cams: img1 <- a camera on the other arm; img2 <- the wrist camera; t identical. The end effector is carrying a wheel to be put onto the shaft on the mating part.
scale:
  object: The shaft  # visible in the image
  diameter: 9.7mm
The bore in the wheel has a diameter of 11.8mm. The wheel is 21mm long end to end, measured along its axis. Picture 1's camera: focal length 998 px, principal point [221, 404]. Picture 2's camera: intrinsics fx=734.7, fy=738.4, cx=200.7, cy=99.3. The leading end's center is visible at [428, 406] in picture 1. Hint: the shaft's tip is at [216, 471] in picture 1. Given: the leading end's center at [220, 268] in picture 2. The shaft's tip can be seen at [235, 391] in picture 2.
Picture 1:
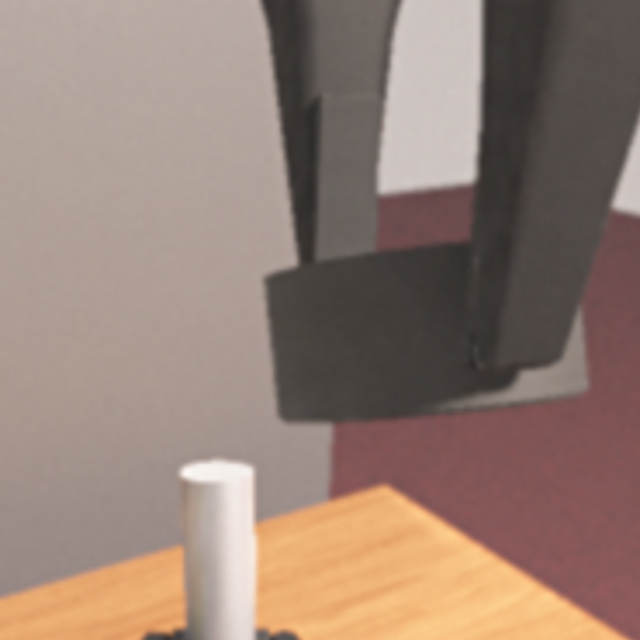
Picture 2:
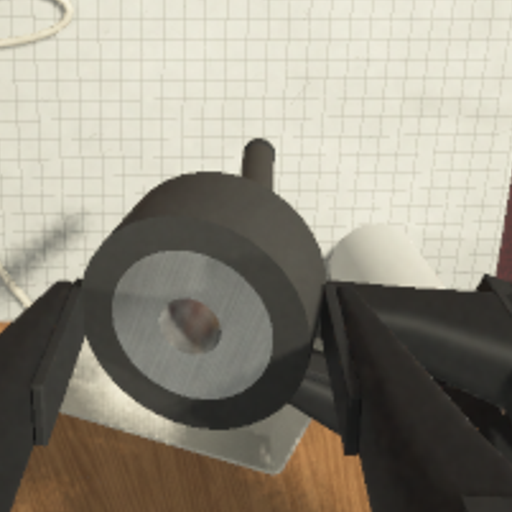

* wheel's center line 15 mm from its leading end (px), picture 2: [200, 308]
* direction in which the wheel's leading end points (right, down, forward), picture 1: [0.11, 0.99, 0.04]
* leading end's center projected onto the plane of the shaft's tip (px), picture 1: [427, 443]
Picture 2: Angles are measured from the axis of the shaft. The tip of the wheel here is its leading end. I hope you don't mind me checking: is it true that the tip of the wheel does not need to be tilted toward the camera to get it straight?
Yes
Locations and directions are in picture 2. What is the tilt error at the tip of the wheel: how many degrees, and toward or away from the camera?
3° toward the camera
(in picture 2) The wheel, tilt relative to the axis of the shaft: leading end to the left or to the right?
right
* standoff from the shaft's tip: 6 mm
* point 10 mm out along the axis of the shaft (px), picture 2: [232, 421]
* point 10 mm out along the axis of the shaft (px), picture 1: [215, 399]
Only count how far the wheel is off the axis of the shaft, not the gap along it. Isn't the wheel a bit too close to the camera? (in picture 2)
Yes
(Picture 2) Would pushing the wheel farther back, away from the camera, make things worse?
No
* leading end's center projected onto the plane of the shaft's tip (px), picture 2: [223, 256]
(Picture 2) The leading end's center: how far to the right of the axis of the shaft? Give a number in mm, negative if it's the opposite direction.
-7
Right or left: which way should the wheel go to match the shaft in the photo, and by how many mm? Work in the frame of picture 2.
Right, 7 mm
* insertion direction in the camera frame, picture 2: [0.11, -0.27, 0.96]
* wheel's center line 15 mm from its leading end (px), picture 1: [418, 304]
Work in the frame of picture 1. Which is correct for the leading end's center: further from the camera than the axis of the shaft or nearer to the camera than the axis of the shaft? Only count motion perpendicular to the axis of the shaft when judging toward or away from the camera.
further
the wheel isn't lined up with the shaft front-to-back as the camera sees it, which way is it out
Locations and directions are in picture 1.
back, away from the camera
